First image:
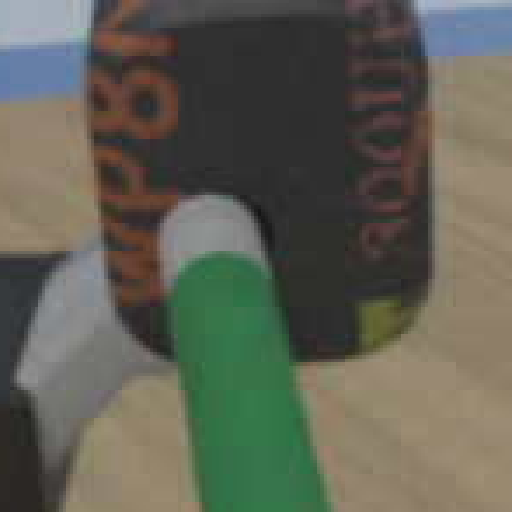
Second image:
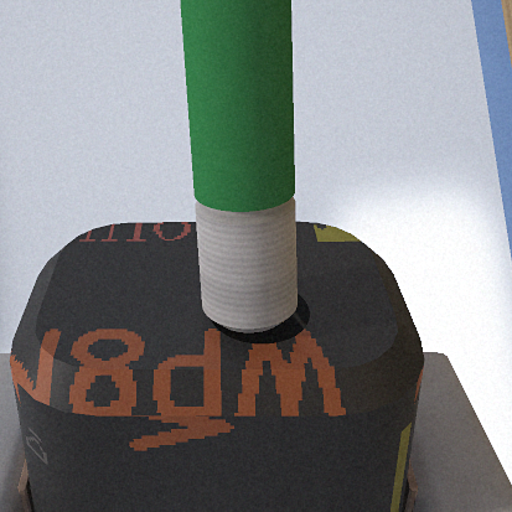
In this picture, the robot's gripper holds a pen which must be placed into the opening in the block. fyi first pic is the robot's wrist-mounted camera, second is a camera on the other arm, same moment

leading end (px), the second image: (250, 312)
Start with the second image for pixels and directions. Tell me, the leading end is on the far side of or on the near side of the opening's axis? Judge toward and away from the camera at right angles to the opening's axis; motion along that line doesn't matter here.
near side
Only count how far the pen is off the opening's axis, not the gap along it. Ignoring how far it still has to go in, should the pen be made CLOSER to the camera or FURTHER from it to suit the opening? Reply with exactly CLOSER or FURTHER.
FURTHER
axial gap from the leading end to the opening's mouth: 0.5 mm
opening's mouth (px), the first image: (220, 241)
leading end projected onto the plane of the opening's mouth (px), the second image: (249, 317)
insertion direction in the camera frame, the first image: [-0.09, -0.52, 0.85]
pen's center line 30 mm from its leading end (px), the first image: (249, 438)
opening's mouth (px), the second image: (259, 310)
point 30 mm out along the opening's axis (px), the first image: (223, 466)
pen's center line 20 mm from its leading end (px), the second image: (238, 69)
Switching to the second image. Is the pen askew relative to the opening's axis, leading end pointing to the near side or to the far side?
near side
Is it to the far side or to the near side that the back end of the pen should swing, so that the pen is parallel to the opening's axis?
near side
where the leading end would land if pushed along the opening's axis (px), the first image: (207, 232)
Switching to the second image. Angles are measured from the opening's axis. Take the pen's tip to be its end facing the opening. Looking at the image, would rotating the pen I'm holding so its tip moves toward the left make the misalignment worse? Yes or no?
No
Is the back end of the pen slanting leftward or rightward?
It slants leftward.
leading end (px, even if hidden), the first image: (207, 235)
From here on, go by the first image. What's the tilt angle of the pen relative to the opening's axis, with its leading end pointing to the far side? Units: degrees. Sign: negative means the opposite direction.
3
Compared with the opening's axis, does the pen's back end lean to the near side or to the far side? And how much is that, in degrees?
near side, 3°
